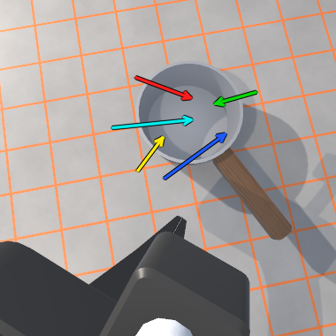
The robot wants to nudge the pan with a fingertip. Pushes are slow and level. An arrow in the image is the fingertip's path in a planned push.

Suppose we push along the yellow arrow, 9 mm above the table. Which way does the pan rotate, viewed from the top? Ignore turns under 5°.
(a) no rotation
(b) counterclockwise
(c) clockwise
c
